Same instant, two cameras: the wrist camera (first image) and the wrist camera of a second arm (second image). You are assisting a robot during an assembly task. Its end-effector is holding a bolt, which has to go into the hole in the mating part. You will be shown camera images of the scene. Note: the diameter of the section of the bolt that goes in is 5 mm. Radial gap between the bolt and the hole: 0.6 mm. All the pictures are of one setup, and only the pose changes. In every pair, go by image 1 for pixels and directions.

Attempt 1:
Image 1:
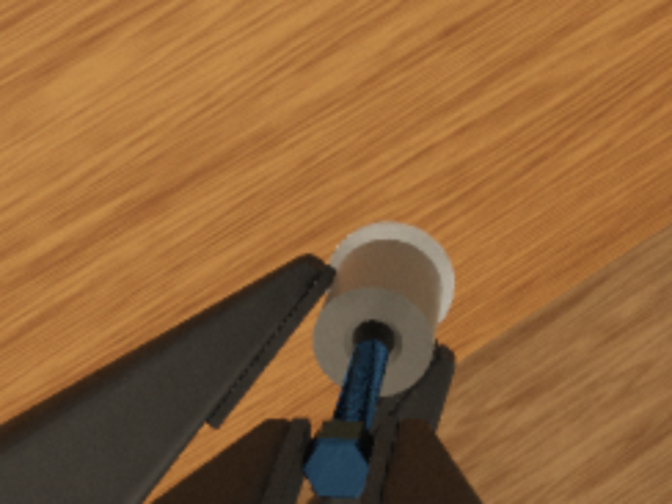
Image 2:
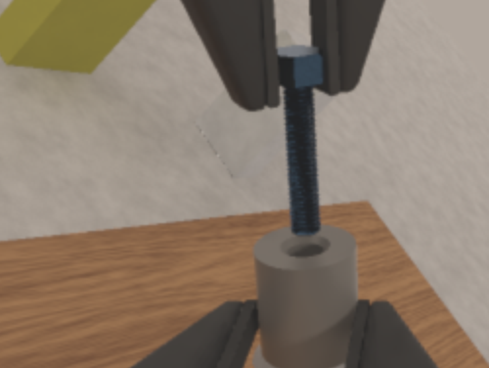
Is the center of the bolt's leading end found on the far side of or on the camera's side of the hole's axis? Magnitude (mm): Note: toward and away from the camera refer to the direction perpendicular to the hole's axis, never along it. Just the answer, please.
far side, 0.3 mm
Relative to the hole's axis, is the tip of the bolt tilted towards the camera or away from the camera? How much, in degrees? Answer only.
0°
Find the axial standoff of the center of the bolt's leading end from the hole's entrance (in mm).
2.9 mm

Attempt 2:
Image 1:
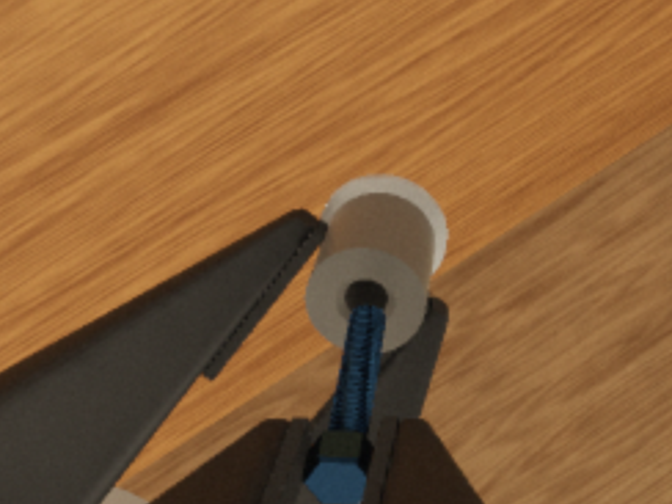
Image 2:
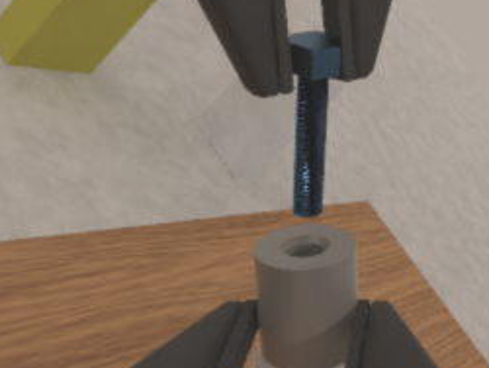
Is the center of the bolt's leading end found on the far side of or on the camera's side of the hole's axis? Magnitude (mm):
camera's side, 1.0 mm
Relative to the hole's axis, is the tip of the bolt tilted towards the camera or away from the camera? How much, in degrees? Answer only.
towards, 10°
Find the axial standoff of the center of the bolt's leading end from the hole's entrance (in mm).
5.6 mm

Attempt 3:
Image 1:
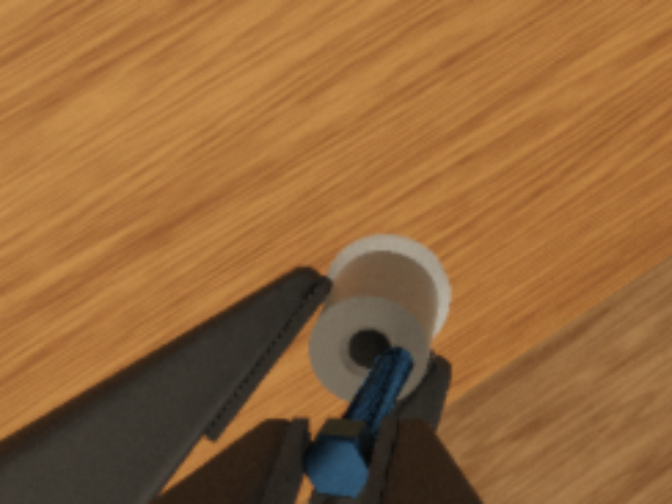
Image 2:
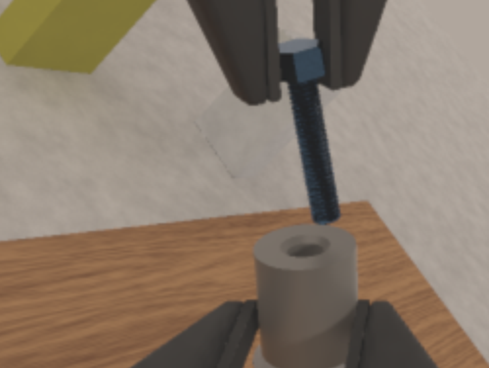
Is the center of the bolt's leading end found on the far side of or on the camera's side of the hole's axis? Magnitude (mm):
camera's side, 1.4 mm
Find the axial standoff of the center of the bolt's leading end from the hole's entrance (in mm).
3.7 mm

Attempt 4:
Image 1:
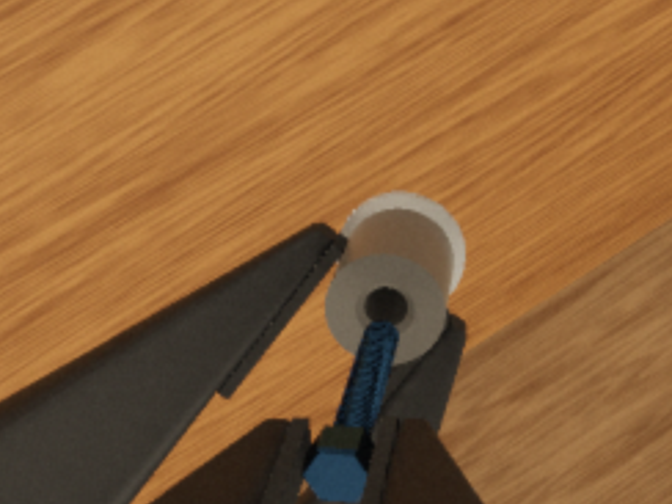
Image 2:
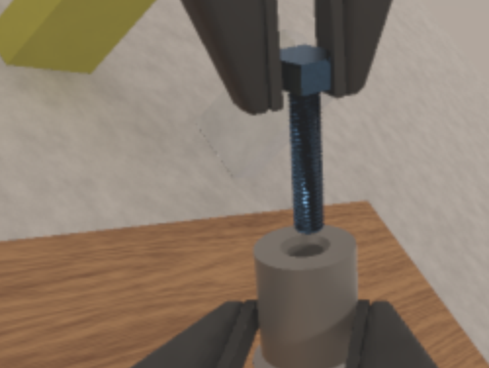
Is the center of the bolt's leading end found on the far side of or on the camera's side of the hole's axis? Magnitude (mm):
far side, 1.7 mm
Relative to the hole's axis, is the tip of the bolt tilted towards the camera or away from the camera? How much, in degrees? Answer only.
towards, 9°
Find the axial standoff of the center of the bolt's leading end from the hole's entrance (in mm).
4.1 mm

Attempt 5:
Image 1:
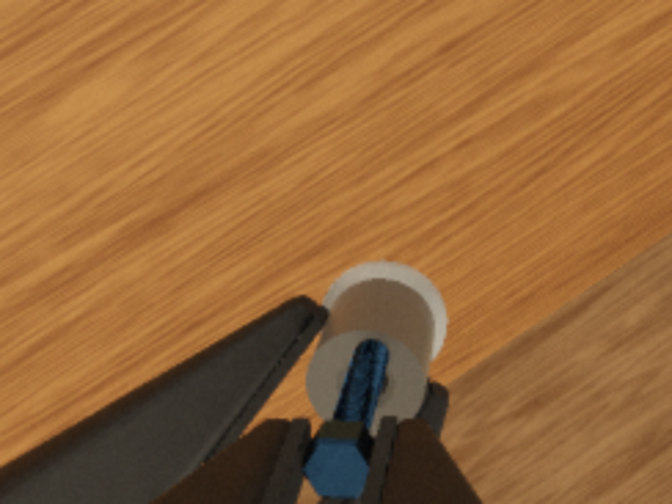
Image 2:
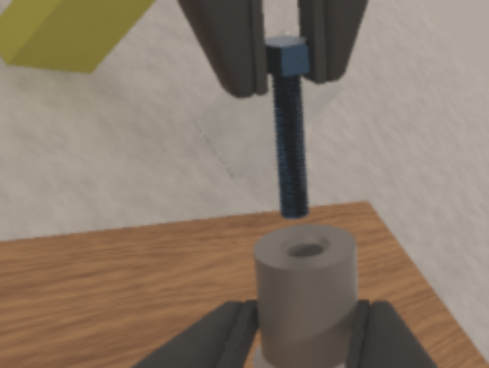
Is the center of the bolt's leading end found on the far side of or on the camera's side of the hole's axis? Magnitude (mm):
camera's side, 6.4 mm
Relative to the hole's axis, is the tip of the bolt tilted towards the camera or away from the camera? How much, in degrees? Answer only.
0°
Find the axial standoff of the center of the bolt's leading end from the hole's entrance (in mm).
3.0 mm
